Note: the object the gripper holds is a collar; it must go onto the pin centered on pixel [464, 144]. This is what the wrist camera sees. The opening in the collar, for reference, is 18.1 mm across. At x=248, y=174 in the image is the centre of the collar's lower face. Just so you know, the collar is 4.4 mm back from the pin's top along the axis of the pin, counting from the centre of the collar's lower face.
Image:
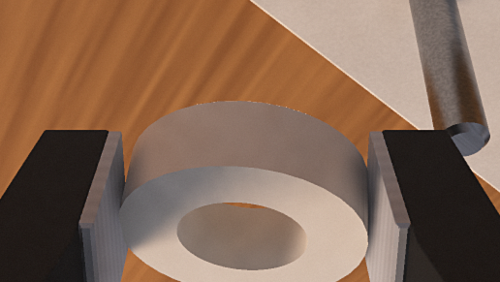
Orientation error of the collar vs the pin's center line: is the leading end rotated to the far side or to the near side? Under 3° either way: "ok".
ok

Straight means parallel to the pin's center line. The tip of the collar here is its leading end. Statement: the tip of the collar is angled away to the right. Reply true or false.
true

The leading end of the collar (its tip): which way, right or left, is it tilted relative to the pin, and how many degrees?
Right, 6°
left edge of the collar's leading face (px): x=136, y=176
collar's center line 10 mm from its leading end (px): x=242, y=234
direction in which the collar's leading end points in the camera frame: [0.09, -0.77, 0.63]
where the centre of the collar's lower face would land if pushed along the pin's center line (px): x=248, y=151
